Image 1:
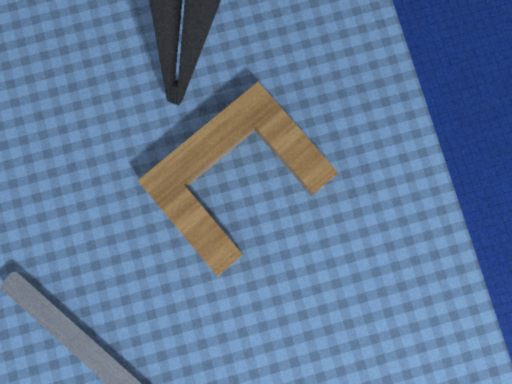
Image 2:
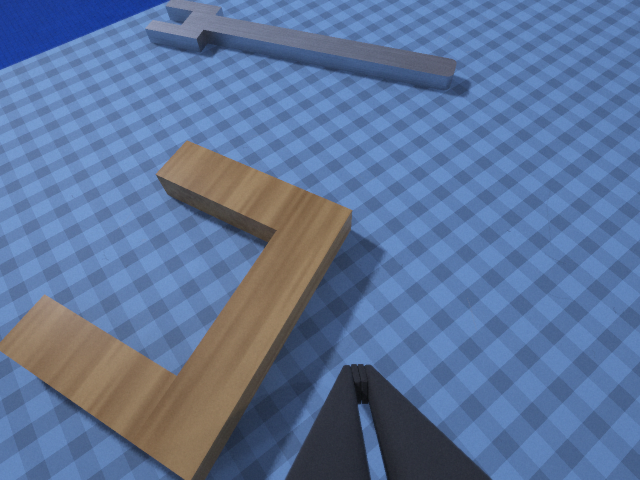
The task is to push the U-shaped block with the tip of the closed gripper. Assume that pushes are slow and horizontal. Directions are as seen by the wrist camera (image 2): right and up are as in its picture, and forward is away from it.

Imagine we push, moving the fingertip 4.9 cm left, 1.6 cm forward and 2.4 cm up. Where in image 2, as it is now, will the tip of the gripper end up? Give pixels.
(240, 306)

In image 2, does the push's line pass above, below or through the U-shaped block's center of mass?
Through it

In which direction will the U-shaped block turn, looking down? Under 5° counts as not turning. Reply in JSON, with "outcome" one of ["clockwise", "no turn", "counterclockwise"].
{"outcome": "no turn"}
